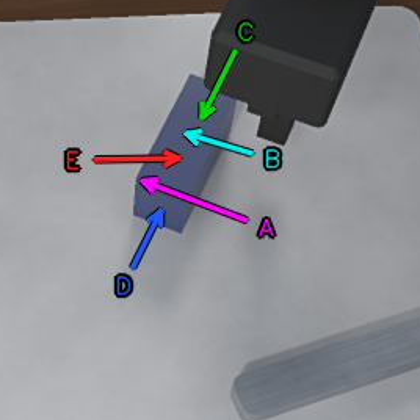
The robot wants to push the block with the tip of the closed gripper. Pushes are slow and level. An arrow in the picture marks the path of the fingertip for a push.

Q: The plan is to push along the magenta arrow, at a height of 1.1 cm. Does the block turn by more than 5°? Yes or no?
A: Yes
